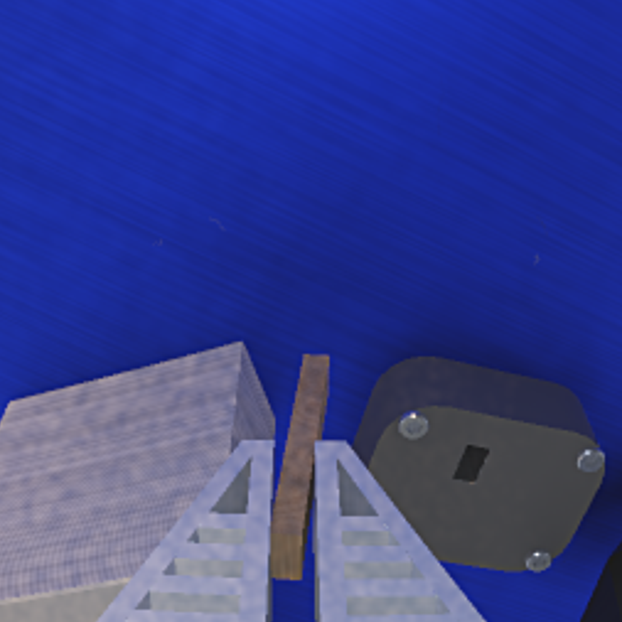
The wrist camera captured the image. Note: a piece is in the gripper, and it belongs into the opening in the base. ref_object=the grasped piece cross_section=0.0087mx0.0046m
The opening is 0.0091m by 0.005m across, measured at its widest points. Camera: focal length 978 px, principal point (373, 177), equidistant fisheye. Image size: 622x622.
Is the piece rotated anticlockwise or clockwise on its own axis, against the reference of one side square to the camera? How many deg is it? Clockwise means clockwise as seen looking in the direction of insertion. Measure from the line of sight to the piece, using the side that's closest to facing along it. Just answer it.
Anticlockwise, 6.9 degrees

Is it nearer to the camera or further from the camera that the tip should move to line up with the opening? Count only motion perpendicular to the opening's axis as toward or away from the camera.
Further

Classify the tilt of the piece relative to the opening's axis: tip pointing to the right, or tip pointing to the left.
Right

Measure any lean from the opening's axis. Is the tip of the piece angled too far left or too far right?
Too far right

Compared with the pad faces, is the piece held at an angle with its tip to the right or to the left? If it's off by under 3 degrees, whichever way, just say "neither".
Right

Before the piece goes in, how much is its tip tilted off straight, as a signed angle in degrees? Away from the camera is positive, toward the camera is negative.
+1.8°

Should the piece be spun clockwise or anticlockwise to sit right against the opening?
clockwise

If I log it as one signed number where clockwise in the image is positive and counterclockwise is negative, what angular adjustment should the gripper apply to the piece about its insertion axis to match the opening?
14.1°

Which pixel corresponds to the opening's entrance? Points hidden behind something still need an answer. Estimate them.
(471, 464)

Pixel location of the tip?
(316, 375)

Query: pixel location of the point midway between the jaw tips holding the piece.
(294, 476)

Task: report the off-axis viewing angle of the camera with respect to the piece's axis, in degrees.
31.5 degrees

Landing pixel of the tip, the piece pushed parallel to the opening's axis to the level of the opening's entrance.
(315, 355)
